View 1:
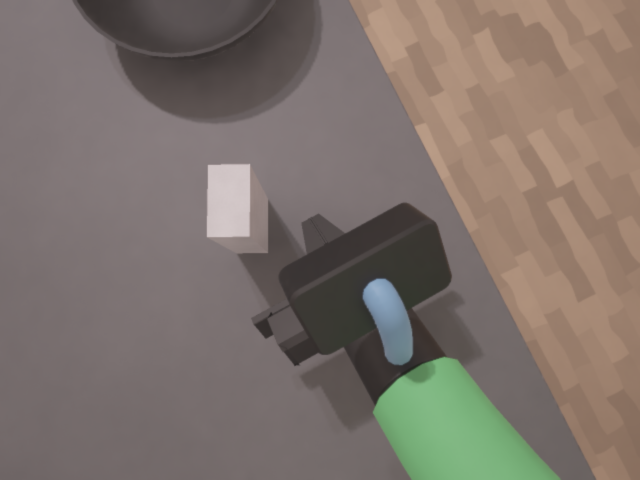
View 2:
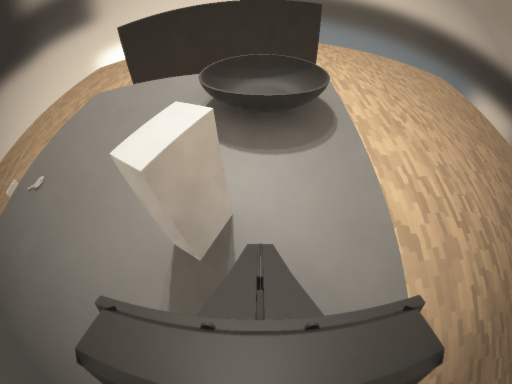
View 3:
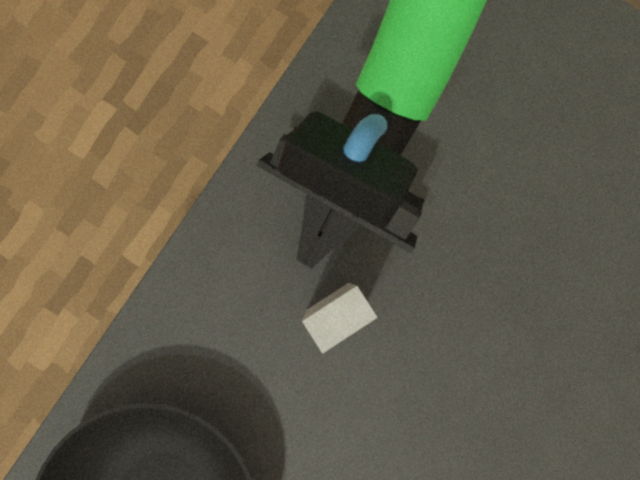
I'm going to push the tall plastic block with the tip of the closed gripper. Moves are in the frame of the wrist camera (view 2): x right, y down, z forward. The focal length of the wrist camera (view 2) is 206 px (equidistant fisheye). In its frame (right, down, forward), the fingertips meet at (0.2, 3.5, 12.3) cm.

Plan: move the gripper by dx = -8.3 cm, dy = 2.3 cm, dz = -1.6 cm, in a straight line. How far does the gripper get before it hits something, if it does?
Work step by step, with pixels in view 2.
Path of the gripper's tip: (260, 249) to (130, 282)
Height above the table: 1.6 cm to 1.6 cm
Nothing is in the way.
Answer: All the way

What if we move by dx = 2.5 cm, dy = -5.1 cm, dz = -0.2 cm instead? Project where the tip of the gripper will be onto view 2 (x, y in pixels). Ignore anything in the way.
(301, 165)

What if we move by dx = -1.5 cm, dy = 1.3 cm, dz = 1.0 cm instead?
(237, 263)

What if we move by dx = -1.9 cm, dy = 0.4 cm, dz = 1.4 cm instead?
(231, 249)

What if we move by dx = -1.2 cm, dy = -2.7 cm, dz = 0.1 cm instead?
(240, 205)
